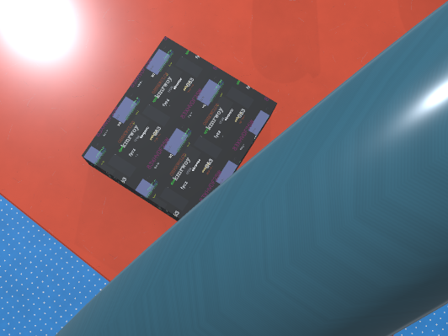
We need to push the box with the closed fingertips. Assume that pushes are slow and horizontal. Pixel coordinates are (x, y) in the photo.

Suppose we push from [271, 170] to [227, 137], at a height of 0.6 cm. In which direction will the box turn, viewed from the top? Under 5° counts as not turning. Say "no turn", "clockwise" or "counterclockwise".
counterclockwise
